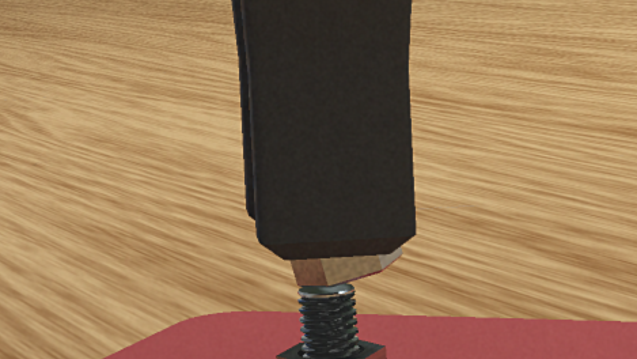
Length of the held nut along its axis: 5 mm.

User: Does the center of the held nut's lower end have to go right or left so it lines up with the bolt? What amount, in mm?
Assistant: 3 mm left
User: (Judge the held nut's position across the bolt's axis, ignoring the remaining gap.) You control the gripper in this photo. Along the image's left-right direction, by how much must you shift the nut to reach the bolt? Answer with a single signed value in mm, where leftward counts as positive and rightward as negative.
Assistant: +3 mm
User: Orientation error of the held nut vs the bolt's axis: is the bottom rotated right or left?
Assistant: Right
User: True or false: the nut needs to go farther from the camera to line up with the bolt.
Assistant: False
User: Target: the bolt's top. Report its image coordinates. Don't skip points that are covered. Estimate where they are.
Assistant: (325,288)
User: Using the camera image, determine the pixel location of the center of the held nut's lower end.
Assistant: (350,271)
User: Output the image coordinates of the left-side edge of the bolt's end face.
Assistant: (296,290)
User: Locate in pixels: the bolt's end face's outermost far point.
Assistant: (325,282)
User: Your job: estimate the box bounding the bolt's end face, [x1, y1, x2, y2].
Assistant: [297, 282, 354, 294]
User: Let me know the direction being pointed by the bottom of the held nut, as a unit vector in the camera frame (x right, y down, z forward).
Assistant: [0.29, 0.96, 0.07]
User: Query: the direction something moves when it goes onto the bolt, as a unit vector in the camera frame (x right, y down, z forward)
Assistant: [0.08, 0.99, 0.07]
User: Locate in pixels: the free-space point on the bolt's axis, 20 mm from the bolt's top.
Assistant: (310,89)
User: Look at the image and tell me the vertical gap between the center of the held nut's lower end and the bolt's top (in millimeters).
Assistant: 1
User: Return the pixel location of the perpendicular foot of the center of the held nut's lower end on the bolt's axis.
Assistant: (324,275)
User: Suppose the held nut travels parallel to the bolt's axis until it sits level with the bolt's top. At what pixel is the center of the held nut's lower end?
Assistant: (351,283)
